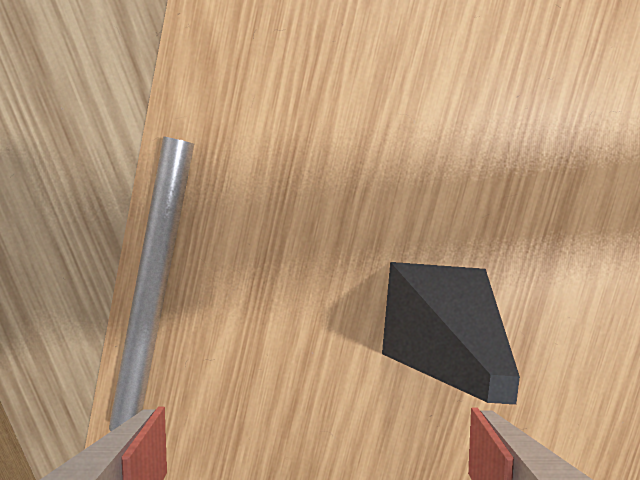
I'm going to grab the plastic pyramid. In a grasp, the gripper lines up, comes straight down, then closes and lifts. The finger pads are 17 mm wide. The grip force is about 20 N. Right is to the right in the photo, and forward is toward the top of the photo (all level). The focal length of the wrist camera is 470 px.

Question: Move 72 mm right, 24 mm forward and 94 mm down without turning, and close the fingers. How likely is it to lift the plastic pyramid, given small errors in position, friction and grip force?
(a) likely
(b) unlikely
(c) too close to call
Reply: b
